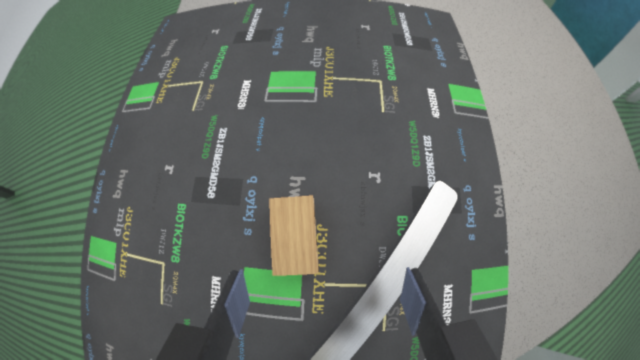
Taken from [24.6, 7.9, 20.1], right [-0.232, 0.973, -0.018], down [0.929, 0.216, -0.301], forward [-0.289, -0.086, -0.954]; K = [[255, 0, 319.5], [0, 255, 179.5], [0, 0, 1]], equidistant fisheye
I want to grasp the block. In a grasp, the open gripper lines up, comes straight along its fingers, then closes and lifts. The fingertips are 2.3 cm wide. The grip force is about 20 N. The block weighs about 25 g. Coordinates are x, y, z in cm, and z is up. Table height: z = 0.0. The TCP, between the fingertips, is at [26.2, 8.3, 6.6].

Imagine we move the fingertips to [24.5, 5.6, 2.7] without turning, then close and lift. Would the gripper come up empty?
No

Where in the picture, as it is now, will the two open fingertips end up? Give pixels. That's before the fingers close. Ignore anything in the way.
[234, 245] and [353, 246]

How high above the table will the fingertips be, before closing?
2.7 cm

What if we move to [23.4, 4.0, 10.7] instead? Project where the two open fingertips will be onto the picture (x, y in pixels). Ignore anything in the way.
[152, 199] and [342, 199]

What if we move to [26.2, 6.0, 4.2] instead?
[225, 271] and [356, 274]

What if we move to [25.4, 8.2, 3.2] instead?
[262, 269] and [388, 267]

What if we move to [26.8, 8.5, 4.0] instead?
[259, 291] and [391, 289]
